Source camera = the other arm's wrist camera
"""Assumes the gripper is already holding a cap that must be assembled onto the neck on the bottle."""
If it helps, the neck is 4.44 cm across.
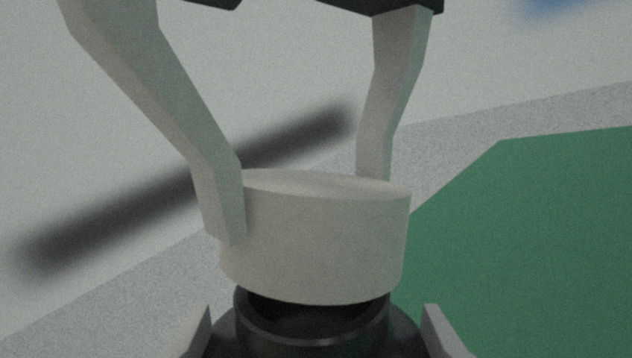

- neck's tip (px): [311, 284]
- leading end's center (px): [310, 258]
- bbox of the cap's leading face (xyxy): [218, 231, 400, 305]
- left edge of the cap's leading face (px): [222, 251]
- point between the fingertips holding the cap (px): [314, 205]
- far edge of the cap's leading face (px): [309, 231]
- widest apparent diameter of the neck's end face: 151 px
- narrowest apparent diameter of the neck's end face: 90 px
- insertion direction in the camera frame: [0.02, 0.97, 0.25]
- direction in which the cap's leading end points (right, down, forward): [-0.09, 0.99, 0.13]
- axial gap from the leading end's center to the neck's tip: 8.2 mm
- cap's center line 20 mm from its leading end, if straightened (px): [308, 190]
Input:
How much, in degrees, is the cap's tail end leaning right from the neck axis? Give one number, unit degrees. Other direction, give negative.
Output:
6
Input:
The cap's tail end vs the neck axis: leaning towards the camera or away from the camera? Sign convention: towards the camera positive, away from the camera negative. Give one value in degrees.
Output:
-7
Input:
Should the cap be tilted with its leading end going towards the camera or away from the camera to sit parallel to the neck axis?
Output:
away
